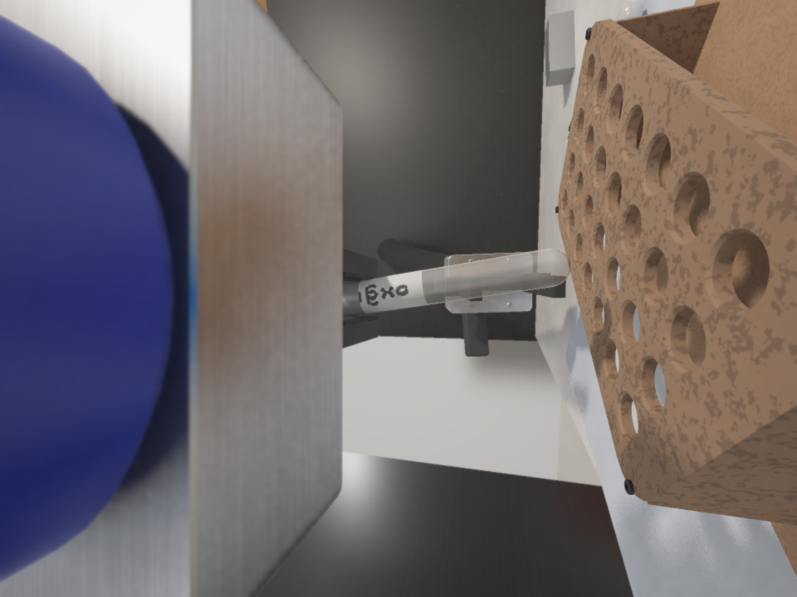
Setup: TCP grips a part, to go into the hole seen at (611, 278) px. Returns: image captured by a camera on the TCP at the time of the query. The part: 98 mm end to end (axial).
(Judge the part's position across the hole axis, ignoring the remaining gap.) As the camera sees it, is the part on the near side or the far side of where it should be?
the near side

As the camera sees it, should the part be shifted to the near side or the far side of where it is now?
the far side

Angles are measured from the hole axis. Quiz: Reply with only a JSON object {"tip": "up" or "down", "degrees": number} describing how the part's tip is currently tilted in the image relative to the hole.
{"tip": "up", "degrees": 8}

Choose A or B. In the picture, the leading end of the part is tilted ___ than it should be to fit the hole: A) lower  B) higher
B

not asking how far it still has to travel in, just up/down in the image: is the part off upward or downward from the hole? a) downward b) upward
b
